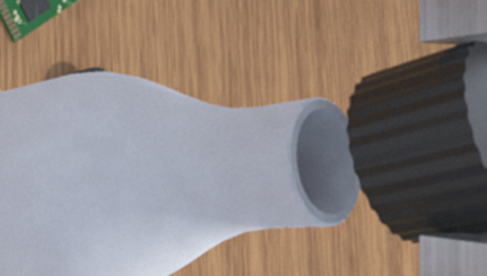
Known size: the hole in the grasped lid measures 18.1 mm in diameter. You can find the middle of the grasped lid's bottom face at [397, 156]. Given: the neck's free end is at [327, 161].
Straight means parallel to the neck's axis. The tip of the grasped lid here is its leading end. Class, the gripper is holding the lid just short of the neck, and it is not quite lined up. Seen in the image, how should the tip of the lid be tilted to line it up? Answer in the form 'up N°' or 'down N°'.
up 8°

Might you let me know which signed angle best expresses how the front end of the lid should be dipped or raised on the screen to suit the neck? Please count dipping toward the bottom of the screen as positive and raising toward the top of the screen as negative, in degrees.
-8°

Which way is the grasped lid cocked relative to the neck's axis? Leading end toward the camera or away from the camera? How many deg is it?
Toward, 1 degree

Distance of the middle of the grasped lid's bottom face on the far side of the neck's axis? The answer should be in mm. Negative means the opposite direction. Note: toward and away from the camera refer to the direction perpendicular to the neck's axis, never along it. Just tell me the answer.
5.3

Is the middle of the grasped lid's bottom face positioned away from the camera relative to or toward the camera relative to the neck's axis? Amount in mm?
Away, 5.3 mm
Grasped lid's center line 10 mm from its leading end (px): [476, 137]
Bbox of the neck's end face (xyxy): [289, 97, 362, 226]
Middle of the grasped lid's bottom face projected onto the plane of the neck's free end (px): [349, 161]
